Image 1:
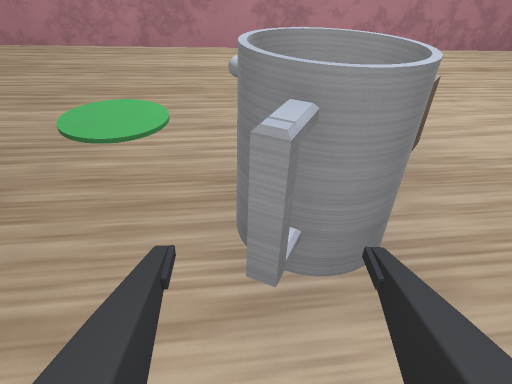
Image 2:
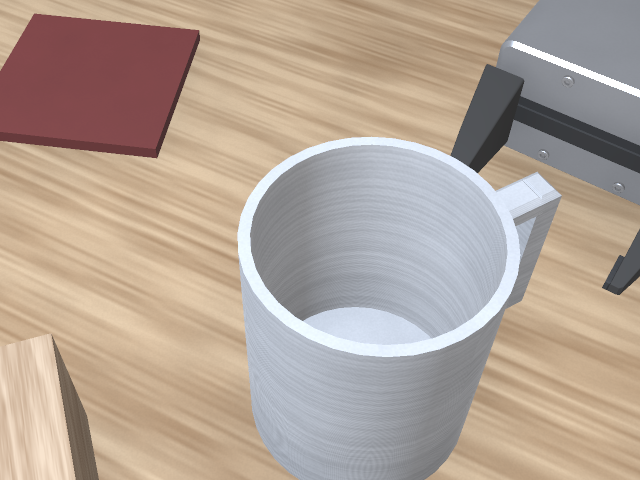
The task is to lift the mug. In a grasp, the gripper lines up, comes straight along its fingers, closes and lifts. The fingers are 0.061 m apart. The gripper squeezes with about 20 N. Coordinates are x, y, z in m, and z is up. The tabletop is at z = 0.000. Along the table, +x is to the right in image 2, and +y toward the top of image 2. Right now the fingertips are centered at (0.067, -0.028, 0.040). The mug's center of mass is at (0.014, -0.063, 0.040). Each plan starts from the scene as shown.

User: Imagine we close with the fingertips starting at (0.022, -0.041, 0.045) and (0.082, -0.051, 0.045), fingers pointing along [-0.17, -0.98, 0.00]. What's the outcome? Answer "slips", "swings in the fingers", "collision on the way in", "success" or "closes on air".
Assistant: collision on the way in

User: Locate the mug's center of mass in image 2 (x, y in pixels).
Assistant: (381, 328)

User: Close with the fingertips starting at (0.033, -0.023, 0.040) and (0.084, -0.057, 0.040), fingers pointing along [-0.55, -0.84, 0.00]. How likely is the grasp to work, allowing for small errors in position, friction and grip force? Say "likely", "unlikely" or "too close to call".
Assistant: likely

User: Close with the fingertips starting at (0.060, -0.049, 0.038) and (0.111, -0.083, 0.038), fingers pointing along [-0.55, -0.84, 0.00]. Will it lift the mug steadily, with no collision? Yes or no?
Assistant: No

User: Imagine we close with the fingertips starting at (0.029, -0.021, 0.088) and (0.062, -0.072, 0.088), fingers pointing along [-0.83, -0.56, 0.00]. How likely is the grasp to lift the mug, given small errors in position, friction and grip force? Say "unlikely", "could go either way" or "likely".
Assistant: unlikely

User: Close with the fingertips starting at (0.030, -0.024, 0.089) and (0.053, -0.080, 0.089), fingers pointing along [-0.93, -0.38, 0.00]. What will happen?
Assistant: A finger catches its edge, and pushes it aside.
